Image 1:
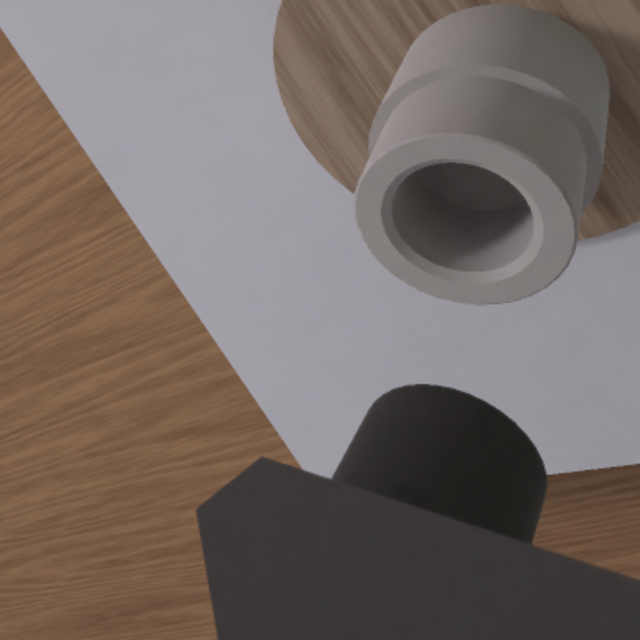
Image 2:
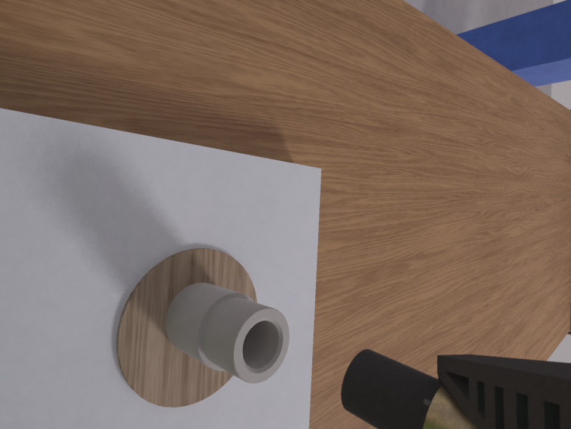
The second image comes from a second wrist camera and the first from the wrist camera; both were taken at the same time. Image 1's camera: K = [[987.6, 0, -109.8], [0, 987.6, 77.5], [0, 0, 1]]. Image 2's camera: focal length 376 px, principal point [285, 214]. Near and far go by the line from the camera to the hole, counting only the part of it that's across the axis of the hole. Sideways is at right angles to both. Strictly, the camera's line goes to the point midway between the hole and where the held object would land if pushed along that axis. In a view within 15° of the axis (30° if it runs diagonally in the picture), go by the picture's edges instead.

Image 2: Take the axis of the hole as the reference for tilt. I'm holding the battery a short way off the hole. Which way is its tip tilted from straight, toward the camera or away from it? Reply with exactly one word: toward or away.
toward
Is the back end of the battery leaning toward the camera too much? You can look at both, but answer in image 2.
No
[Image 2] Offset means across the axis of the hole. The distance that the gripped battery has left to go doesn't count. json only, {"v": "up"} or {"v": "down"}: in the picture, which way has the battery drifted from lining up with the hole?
{"v": "up"}
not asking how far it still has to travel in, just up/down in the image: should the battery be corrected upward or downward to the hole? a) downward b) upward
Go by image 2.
a
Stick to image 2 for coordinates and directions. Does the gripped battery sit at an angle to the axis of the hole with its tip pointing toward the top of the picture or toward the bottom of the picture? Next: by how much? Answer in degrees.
up, 4°
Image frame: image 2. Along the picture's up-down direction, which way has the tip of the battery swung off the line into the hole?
Upward
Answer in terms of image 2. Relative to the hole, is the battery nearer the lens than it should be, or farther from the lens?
Nearer
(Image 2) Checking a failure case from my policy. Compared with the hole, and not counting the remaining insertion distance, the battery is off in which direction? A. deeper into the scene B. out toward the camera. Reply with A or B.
B
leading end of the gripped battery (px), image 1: [451, 454]
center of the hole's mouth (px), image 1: [458, 222]
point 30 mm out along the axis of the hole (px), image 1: [423, 339]
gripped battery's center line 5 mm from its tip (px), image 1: [440, 482]
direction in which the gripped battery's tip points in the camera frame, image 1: [0.64, -0.33, 0.69]
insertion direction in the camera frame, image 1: [0.57, -0.39, 0.72]
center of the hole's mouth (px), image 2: [263, 345]
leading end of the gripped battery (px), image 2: [358, 379]
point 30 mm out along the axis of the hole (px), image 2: [321, 370]
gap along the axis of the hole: 48 mm
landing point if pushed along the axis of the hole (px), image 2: [256, 336]
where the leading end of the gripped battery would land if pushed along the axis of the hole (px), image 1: [502, 237]
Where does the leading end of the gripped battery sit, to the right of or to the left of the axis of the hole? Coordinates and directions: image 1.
right
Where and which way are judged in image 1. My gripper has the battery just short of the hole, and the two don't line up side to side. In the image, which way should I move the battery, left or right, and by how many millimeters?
Left, 6 mm
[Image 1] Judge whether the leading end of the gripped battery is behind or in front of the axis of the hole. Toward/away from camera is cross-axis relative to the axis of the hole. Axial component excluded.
behind
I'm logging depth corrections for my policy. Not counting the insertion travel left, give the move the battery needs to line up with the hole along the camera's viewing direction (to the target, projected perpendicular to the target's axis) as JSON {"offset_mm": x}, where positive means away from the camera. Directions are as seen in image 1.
{"offset_mm": -1}
